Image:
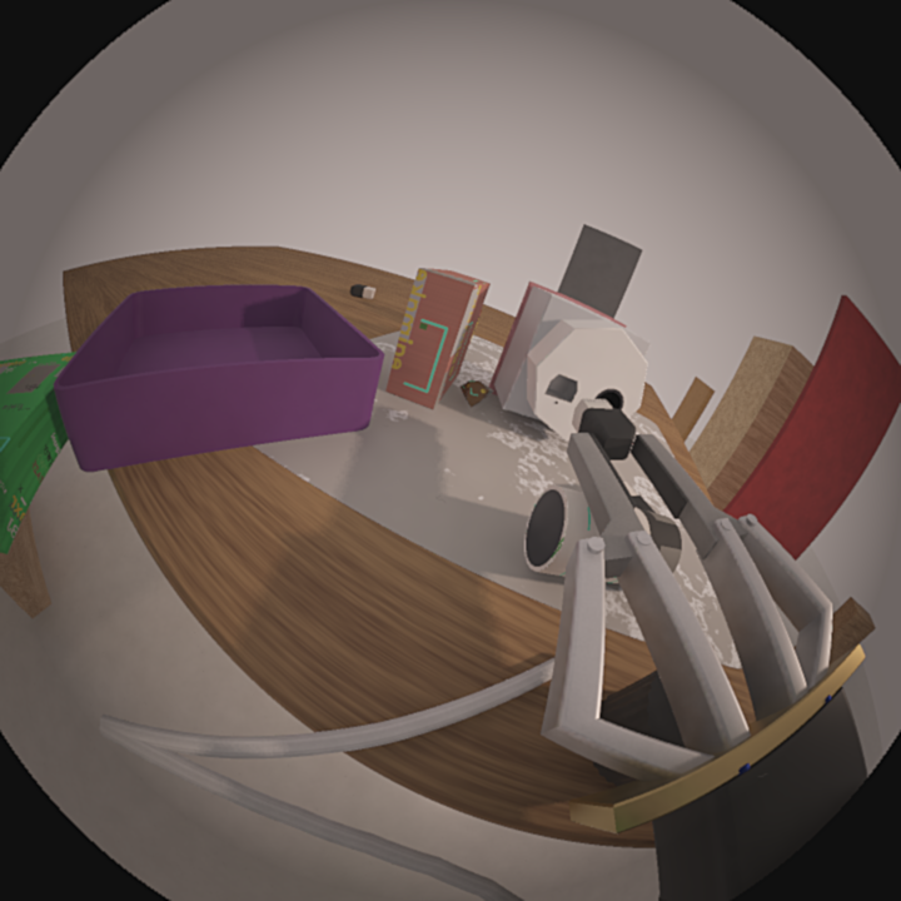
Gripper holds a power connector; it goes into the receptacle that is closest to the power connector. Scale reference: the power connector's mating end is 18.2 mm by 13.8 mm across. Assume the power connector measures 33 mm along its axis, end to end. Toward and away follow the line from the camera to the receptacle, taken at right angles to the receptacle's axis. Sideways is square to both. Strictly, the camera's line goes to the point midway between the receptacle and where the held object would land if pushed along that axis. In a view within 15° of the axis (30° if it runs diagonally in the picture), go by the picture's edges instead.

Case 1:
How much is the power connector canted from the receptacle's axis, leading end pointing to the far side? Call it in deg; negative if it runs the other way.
+2
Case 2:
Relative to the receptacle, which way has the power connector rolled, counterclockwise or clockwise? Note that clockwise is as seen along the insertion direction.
counterclockwise
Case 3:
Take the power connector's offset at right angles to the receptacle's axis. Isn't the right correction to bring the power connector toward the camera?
No
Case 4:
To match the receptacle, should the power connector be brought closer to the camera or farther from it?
Farther
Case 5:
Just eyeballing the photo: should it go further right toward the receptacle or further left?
It should go further left.
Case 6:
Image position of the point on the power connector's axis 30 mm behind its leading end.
(614, 445)
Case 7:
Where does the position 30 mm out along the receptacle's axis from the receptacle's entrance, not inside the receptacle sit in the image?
(581, 412)
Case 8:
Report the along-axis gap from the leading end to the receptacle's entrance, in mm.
36.7 mm
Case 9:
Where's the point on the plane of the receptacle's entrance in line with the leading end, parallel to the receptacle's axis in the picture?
(567, 381)
